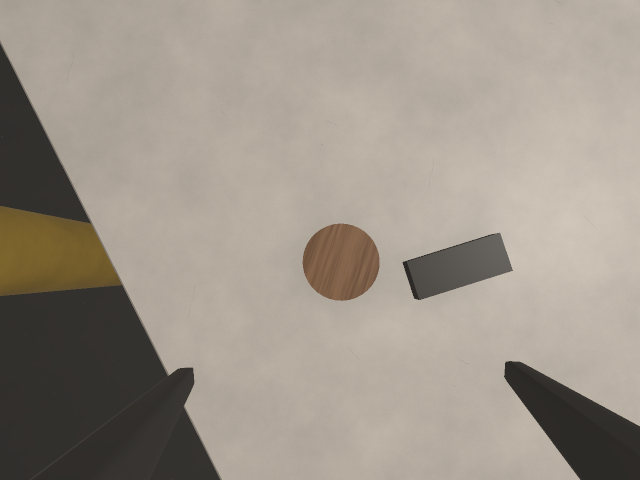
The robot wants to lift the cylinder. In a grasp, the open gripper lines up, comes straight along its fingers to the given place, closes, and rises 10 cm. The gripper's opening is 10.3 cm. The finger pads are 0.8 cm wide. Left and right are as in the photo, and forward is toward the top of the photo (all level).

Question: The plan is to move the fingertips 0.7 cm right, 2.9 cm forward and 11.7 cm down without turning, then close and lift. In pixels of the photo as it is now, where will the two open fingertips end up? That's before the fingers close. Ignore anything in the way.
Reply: (263, 278) and (426, 275)

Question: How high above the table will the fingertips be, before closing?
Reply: 7.0 cm

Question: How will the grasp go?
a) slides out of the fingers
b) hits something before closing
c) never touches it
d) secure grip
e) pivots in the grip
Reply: c

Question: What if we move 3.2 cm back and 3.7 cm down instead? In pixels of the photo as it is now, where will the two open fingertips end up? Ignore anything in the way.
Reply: (220, 428) and (465, 423)
